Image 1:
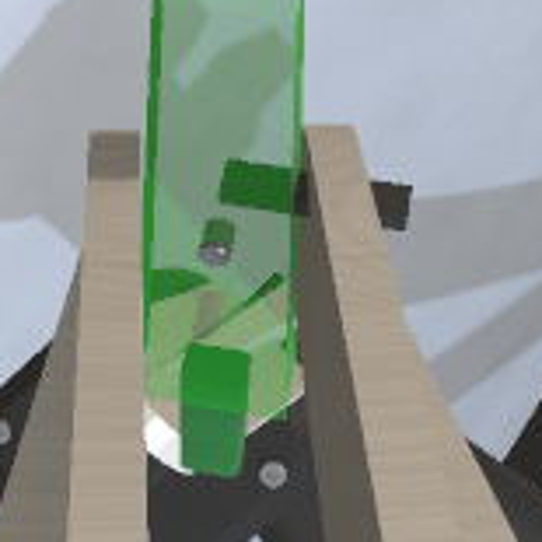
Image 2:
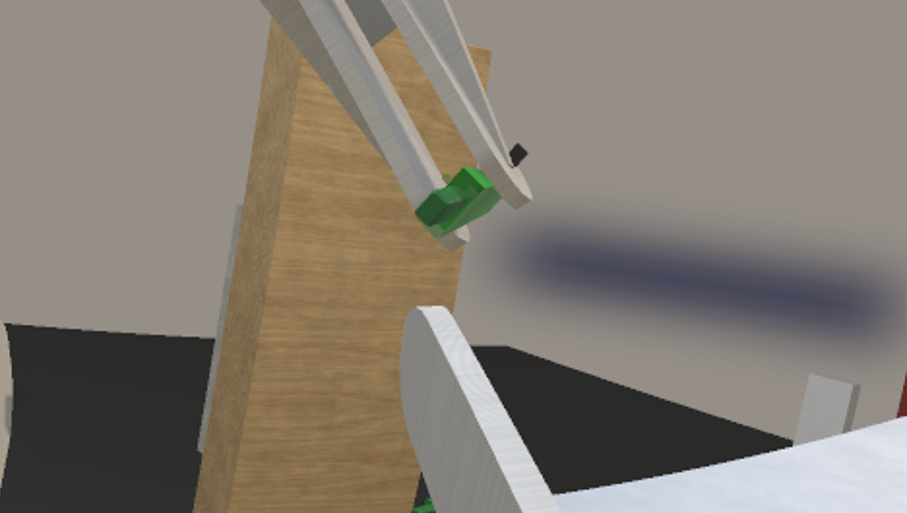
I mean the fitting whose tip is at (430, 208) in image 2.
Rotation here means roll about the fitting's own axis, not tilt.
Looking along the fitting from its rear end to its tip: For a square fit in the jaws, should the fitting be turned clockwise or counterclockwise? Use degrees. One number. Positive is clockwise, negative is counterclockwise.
-14
